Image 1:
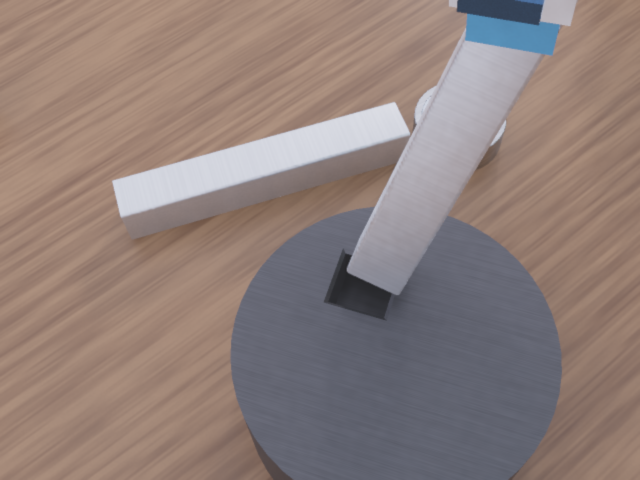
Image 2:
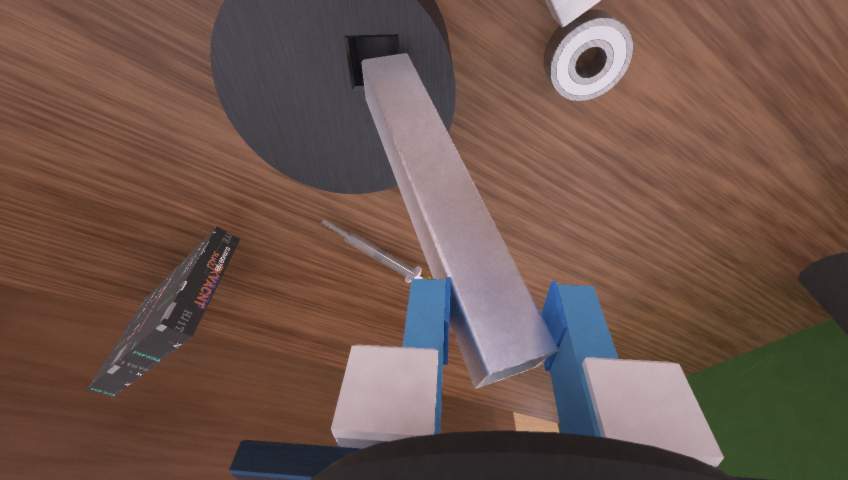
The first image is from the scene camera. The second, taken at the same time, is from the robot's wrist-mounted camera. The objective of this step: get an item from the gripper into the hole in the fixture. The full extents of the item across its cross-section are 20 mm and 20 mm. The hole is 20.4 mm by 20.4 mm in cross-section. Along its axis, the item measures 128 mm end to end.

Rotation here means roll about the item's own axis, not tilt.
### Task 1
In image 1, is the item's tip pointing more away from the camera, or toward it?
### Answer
away

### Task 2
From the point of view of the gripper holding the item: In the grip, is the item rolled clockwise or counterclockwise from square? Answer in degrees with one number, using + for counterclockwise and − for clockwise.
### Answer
-5.2
